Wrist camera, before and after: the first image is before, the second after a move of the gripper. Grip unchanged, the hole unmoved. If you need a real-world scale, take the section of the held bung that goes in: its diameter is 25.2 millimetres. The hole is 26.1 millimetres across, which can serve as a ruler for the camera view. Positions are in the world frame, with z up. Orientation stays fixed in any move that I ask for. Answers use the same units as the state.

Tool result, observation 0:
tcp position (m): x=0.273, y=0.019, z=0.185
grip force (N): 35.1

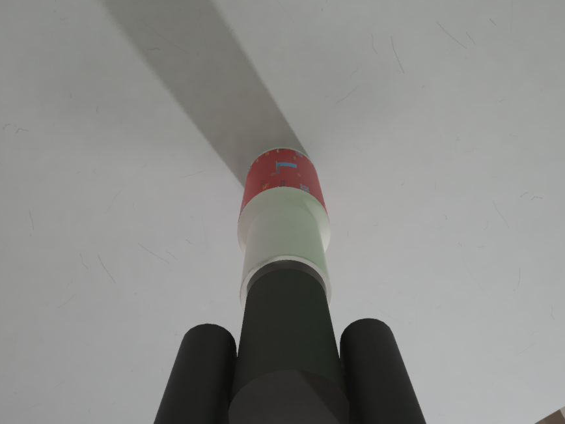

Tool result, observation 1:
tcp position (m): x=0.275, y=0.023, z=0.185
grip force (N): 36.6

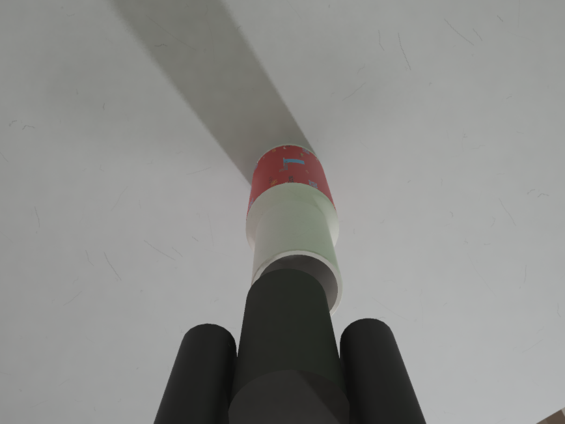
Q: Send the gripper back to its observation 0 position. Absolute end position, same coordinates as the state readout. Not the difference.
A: x=0.273, y=0.019, z=0.185

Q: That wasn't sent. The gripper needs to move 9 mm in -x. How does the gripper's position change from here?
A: x=-0.009, y=0.000, z=0.000
